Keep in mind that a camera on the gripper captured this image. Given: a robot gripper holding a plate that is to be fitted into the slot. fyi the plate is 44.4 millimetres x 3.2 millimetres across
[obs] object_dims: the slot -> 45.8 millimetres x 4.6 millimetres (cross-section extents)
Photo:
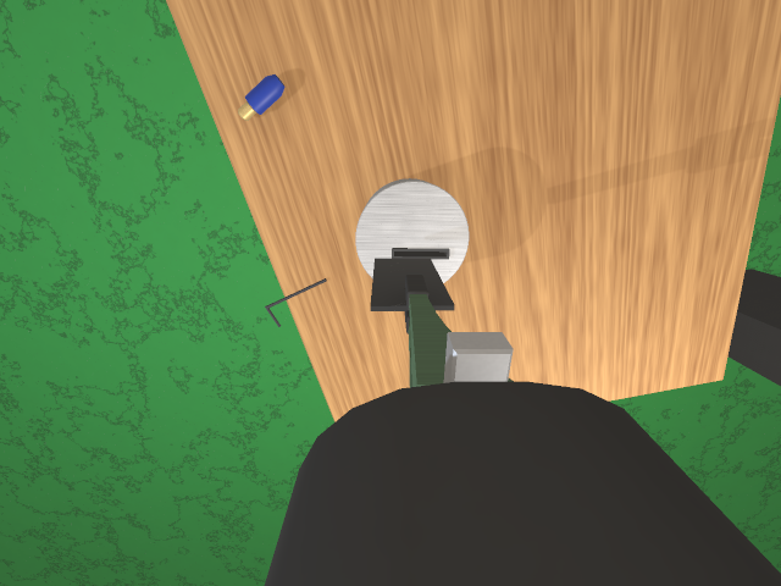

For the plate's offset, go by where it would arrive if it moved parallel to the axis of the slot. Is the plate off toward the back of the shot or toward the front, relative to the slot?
Toward the front
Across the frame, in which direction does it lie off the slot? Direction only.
left
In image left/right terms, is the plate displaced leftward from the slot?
Yes
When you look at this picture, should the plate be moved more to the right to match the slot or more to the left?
right
